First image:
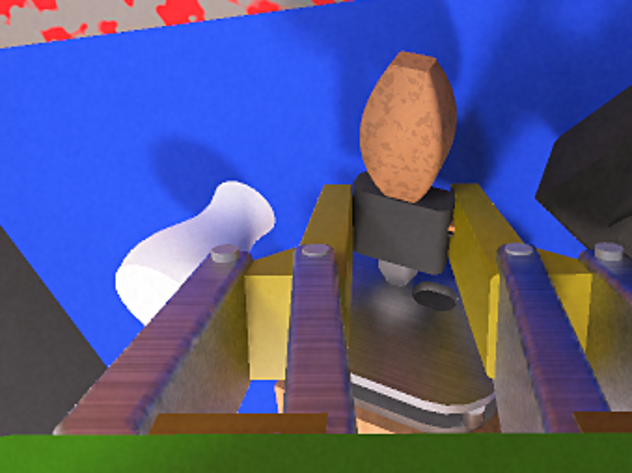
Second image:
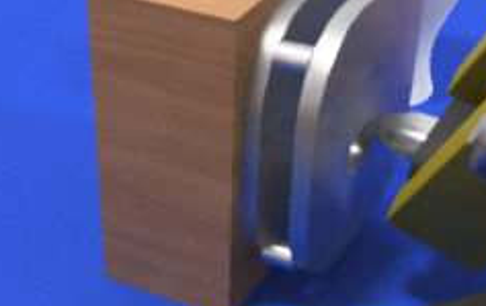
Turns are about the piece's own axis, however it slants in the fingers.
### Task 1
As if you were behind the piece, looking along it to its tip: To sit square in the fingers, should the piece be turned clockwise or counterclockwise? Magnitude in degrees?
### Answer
counterclockwise, 21°
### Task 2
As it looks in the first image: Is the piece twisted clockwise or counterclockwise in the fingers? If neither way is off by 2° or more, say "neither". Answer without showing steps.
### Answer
clockwise
